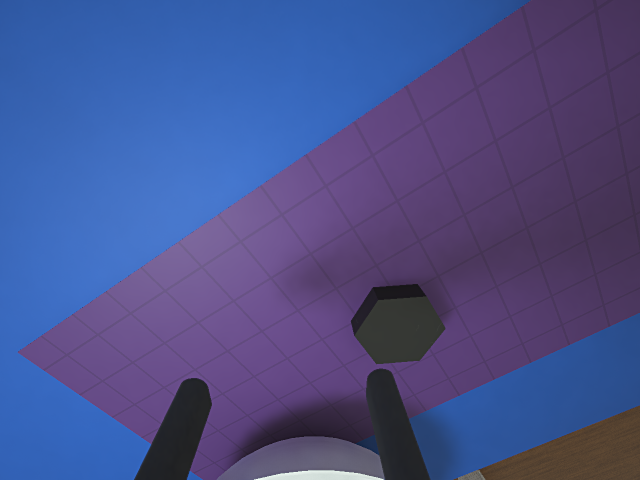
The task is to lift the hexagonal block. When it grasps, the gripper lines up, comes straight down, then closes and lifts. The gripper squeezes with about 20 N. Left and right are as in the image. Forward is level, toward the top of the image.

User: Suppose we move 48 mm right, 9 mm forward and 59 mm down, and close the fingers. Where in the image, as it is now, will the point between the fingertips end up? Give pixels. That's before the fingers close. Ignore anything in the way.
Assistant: [372, 290]

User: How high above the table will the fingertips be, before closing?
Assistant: 7 mm

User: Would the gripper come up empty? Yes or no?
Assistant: Yes

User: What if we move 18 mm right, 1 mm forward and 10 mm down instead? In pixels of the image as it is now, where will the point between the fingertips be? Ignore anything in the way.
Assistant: [330, 366]

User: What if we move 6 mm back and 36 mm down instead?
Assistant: [293, 340]
